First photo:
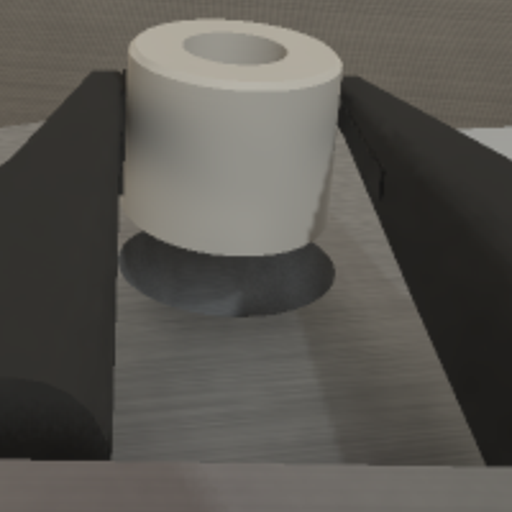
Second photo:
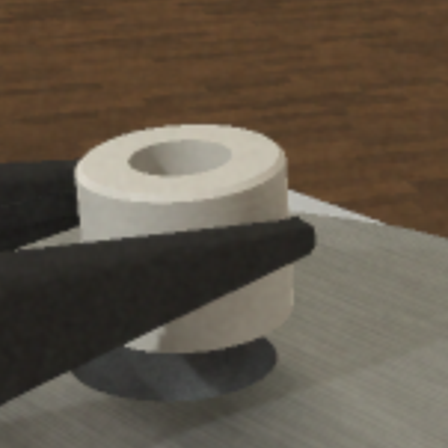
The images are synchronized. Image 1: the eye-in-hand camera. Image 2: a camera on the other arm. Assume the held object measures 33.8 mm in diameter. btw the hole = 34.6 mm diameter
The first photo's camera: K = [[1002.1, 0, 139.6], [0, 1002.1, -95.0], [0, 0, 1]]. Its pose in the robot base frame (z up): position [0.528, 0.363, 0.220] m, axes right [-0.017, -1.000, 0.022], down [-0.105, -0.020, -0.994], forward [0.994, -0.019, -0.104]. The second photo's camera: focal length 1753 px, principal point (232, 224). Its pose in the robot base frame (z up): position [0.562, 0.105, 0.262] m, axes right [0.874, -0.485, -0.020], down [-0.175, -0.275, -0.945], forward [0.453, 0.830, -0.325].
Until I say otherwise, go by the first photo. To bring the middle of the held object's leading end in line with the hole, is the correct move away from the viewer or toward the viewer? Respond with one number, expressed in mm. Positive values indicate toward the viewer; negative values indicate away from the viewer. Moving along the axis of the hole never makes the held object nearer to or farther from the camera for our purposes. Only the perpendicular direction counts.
3.7

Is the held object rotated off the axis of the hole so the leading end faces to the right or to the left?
left

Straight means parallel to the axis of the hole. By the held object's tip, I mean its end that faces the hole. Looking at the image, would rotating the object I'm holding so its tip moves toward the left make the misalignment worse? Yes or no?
Yes

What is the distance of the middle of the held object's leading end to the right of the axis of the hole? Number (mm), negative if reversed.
-0.6

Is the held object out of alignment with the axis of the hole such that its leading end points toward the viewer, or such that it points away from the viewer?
away

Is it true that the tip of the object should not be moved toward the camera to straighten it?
No
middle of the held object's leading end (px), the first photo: (223, 203)
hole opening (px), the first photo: (225, 261)
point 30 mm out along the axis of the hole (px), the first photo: (231, 79)
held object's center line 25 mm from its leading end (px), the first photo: (234, 56)
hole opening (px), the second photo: (173, 357)
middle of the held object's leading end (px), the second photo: (191, 307)
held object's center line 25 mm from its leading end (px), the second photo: (180, 165)
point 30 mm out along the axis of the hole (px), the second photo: (167, 185)
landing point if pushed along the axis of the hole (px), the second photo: (193, 352)
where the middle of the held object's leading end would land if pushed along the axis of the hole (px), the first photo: (222, 251)

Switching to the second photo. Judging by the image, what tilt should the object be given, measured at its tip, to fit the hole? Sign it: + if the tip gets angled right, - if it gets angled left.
-2°
